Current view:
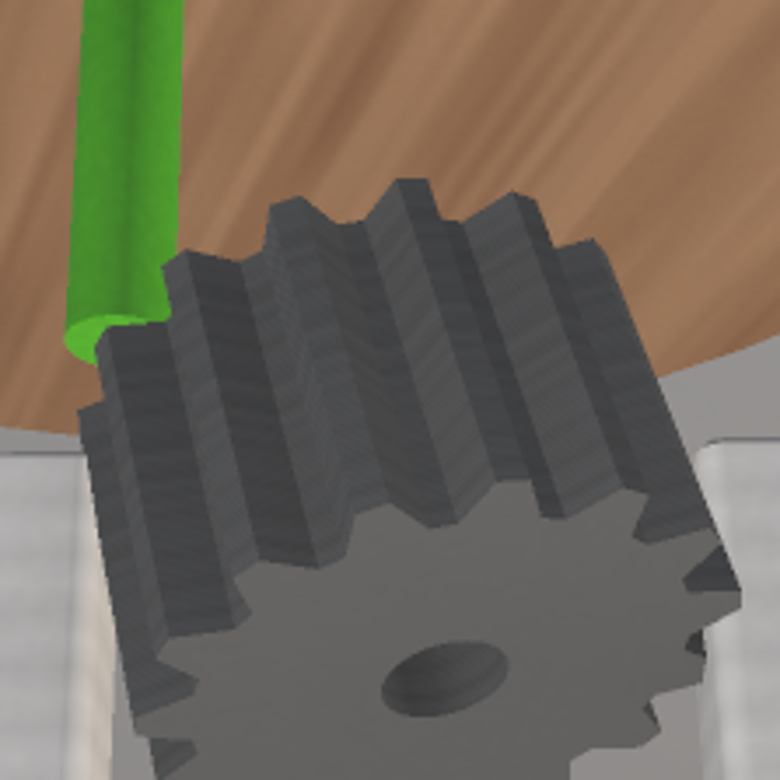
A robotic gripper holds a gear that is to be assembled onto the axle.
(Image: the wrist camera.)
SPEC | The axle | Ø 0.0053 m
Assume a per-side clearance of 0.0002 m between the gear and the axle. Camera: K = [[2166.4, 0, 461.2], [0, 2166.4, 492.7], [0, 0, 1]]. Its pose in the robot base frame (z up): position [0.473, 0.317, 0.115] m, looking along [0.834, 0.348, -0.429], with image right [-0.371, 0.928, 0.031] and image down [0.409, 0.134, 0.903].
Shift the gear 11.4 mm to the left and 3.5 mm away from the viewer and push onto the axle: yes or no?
No. Swing the gear's back end 11 deg to the left and 13 deg away from the viewer, pivoting on its leading end. Then make that move, and guide it straight on.
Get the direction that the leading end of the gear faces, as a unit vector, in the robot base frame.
[0.27, -0.12, -0.96]
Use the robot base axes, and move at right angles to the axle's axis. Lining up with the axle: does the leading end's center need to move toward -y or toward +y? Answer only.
-y
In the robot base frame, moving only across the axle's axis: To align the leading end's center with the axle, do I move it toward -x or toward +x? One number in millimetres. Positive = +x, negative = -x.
6.5
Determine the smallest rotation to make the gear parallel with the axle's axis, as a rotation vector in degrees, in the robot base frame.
[7, 16, 0]
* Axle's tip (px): (119, 342)
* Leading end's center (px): (359, 386)
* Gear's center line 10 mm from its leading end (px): (408, 553)
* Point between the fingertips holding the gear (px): (401, 480)
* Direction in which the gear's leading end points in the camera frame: [-0.24, -0.77, 0.59]
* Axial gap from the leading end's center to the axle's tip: 4.0 mm
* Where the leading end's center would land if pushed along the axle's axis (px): (358, 312)
